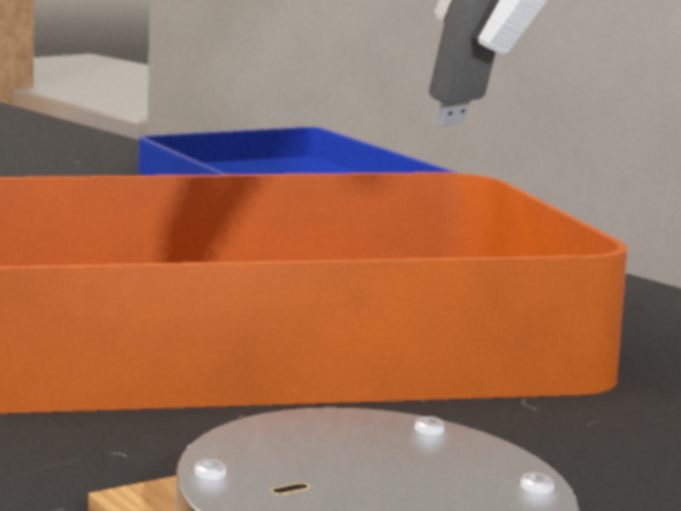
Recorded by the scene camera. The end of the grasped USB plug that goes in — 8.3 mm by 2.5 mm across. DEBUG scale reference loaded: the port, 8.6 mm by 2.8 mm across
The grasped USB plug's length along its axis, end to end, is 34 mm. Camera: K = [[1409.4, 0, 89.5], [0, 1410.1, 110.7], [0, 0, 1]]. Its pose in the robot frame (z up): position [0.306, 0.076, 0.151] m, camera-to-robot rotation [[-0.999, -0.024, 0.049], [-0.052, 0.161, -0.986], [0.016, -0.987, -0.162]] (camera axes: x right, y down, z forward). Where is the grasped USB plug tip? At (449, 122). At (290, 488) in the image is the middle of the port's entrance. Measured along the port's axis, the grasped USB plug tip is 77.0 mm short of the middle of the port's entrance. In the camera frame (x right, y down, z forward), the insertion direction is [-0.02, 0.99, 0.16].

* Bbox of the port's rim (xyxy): [272, 483, 307, 493]
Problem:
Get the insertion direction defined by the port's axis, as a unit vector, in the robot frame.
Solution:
[0.00, 0.00, -1.00]
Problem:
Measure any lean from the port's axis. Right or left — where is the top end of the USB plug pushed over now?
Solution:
It is pushed over to the right.
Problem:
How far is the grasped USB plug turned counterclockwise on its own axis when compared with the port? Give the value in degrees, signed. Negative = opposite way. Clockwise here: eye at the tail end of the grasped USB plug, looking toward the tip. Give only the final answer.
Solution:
1.8
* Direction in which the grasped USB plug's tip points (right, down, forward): [-0.10, 0.89, 0.44]
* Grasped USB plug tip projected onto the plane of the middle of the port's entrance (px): (431, 448)
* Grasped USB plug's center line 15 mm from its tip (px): (464, 62)
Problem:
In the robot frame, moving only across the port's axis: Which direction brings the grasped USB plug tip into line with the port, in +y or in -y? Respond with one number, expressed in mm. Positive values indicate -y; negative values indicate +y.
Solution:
-25.0
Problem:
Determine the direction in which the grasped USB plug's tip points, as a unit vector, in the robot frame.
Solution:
[0.10, -0.28, -0.95]
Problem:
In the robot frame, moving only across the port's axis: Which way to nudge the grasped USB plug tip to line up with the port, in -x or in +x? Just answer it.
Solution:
+x
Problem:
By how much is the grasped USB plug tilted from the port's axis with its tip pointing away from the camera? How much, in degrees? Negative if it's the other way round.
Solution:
15.5
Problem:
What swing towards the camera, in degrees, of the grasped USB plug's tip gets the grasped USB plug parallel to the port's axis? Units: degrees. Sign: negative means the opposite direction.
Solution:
15.5
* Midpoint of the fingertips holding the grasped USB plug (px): (468, 35)
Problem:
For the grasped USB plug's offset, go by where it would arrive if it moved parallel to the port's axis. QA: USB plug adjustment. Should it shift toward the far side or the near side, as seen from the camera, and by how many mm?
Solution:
Near side, 30.1 mm
